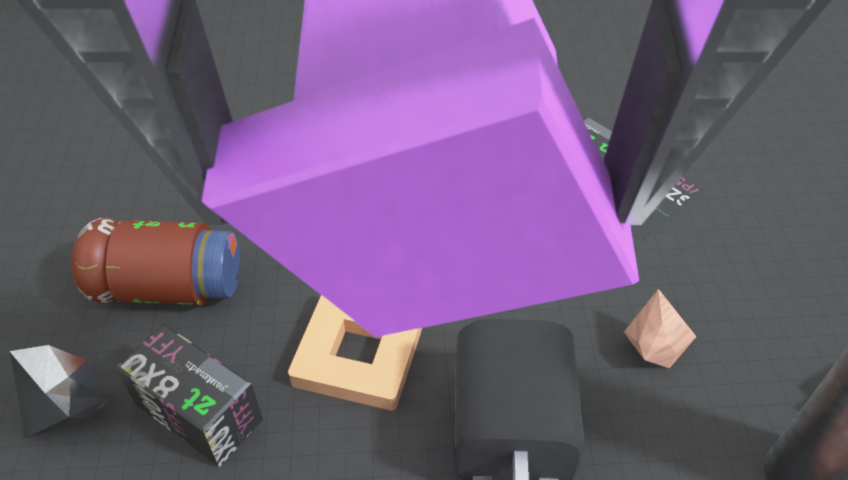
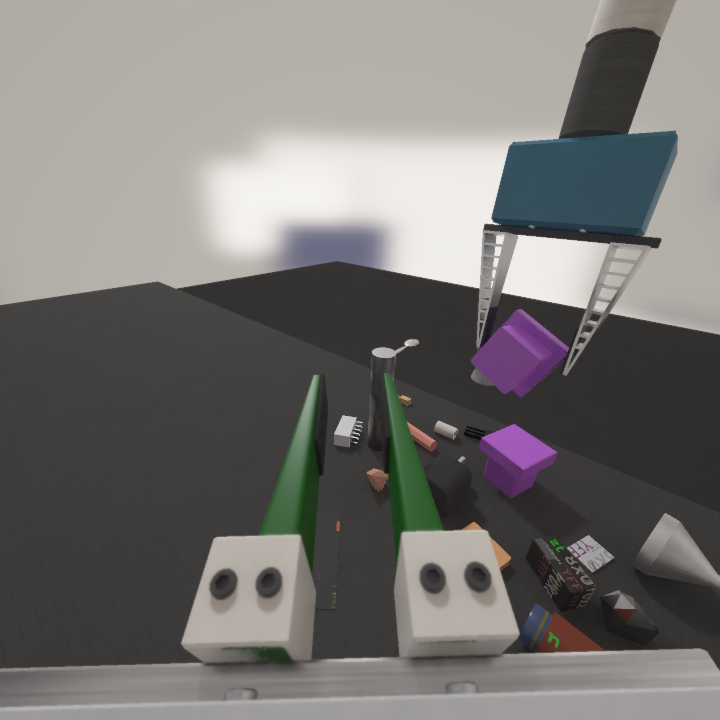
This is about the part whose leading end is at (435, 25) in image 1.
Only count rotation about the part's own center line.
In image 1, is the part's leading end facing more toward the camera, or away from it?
away
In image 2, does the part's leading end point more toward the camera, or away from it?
toward
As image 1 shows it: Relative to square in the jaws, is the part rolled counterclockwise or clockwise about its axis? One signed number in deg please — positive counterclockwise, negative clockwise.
25.7
